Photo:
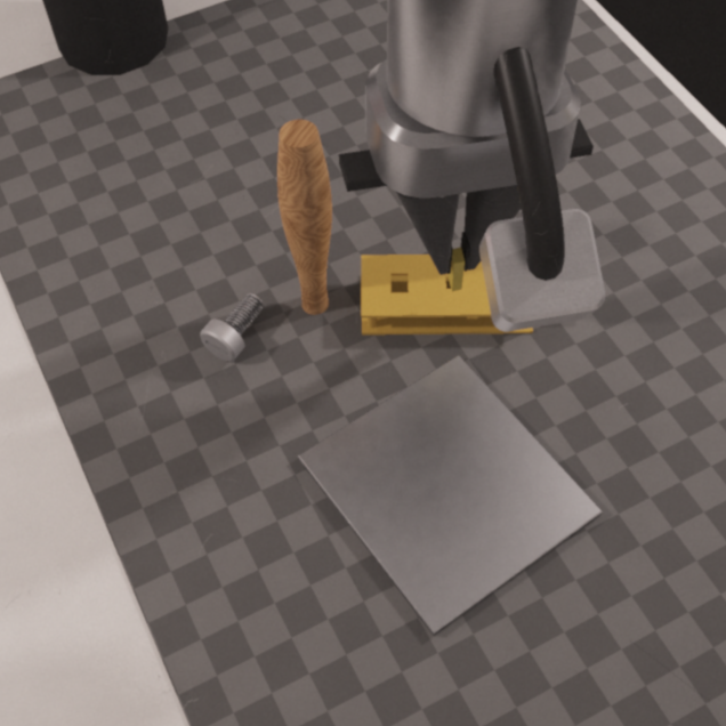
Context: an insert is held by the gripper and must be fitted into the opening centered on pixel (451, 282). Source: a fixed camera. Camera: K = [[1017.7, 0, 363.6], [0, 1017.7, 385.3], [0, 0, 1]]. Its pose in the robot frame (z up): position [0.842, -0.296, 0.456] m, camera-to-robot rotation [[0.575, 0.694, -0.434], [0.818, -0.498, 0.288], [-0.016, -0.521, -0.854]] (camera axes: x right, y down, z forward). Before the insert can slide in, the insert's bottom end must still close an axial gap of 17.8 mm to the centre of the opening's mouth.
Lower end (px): (455, 283)
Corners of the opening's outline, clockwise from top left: (445, 277), (455, 276), (456, 288), (446, 288)
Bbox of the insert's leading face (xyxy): [448, 276, 461, 291]
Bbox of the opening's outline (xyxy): [445, 276, 456, 288]
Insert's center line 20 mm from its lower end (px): (456, 271)
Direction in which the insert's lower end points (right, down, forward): [0.06, 0.20, 0.98]
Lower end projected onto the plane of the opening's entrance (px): (453, 304)
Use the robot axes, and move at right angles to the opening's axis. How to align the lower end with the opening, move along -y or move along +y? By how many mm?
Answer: +y, 7.9 mm
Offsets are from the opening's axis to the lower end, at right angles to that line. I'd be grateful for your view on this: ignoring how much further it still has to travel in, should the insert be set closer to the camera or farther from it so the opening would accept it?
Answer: farther
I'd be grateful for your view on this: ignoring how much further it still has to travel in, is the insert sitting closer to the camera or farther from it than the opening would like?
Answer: closer
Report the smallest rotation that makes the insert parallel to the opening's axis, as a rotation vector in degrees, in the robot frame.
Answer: [-14, -14, 0]
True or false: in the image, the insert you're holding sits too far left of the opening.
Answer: False
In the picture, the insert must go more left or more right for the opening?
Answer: More left
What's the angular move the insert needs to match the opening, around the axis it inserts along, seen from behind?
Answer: 12 degrees clockwise
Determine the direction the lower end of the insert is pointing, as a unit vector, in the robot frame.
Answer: [-0.25, 0.23, -0.94]
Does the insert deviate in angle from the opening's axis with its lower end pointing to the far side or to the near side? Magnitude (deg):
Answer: Far side, 20 degrees
